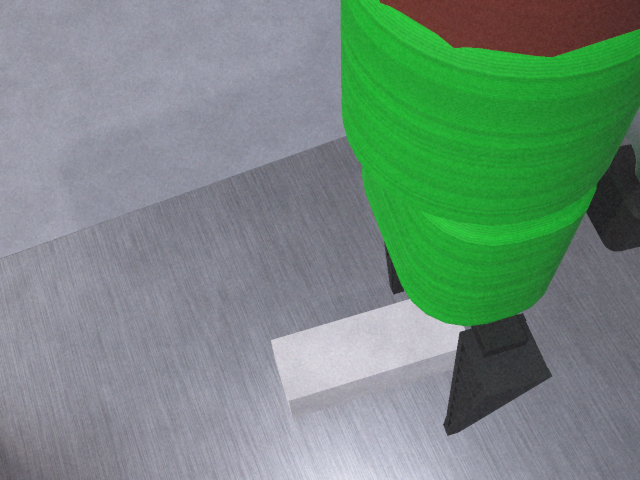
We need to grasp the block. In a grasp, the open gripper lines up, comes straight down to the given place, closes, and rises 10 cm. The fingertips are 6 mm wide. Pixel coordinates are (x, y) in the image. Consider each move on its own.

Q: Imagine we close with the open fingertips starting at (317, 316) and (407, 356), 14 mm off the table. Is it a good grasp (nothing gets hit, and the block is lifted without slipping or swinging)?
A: No.

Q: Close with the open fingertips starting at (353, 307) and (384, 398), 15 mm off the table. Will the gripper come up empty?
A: No

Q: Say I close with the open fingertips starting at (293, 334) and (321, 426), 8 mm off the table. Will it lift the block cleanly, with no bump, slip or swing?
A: Yes.
